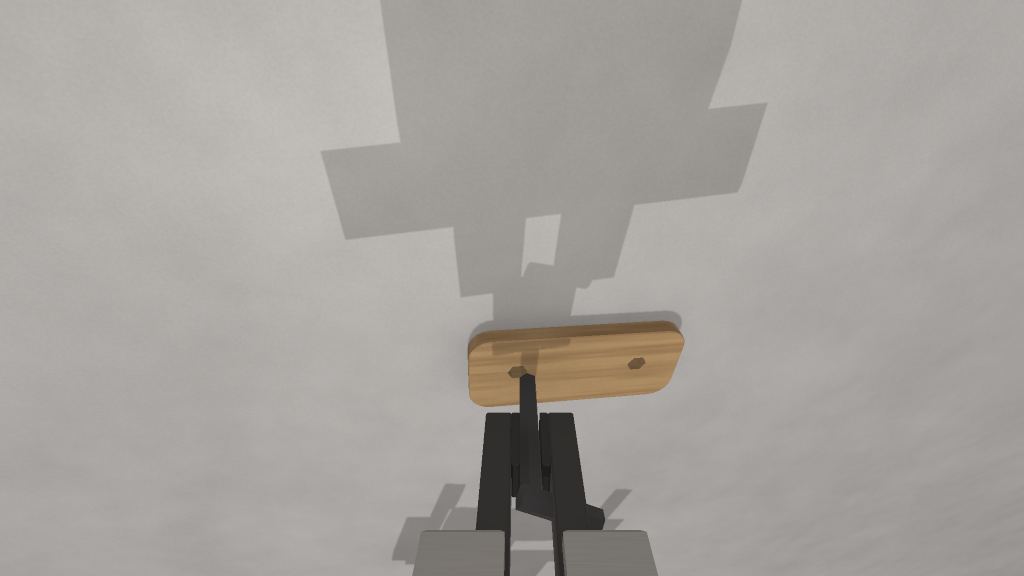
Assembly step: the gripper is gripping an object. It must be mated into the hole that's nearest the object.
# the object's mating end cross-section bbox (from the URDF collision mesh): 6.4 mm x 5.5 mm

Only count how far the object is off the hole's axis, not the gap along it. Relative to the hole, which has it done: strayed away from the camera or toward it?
away
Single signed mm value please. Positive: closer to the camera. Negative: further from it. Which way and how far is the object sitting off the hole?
-3.9
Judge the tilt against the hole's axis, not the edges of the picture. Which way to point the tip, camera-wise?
Toward the camera.
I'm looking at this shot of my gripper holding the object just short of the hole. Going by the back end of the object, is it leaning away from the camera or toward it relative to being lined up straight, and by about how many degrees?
Toward the camera, 18°
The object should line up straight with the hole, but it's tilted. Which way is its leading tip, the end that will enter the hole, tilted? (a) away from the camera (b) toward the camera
a
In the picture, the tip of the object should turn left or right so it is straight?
left
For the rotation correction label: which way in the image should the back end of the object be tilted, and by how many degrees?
Right, 5°
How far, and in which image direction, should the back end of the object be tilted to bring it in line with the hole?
5° to the right
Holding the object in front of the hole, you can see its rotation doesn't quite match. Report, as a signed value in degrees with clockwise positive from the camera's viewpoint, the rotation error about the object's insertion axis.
+21 degrees
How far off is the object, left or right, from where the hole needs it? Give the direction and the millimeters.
3.1 mm right
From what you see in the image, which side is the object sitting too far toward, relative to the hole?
The right
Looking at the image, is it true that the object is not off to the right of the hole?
No
